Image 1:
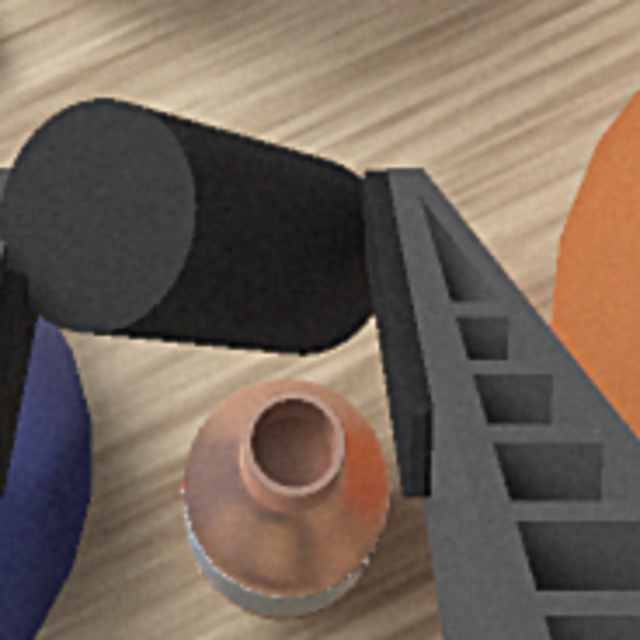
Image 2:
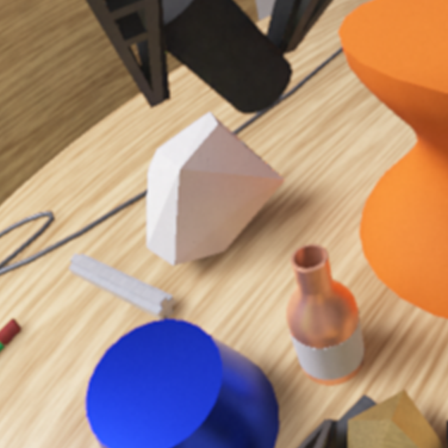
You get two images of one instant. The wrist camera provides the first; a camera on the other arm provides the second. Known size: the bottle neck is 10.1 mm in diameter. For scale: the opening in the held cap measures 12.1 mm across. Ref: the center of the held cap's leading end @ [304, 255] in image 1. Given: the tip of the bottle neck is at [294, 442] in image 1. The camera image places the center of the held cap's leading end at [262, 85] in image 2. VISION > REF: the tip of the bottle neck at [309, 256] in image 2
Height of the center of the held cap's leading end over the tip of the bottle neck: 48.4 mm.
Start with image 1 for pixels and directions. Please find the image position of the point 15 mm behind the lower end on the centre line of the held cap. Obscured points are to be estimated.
[207, 236]

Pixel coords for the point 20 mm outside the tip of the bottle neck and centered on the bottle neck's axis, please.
[301, 400]

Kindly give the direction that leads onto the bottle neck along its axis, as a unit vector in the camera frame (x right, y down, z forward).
[0.00, 0.44, 0.90]

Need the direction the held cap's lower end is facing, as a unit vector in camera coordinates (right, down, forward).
[0.48, 0.25, 0.84]

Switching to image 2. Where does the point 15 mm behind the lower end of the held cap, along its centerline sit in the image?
[219, 43]

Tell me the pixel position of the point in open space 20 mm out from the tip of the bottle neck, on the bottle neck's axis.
[296, 198]

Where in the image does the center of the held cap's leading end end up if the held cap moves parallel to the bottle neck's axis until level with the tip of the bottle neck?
[298, 247]

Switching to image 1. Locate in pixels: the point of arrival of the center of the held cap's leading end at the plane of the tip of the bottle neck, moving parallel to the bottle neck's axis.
[287, 388]

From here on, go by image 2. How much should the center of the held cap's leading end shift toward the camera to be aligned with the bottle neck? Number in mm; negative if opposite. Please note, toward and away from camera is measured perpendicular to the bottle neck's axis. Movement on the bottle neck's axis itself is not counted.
4.6

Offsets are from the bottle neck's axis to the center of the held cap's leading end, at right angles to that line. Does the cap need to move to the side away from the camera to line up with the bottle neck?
No

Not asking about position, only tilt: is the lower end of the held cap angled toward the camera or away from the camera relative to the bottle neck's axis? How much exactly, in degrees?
19° away

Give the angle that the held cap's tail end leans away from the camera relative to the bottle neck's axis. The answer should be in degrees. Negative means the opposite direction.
-19
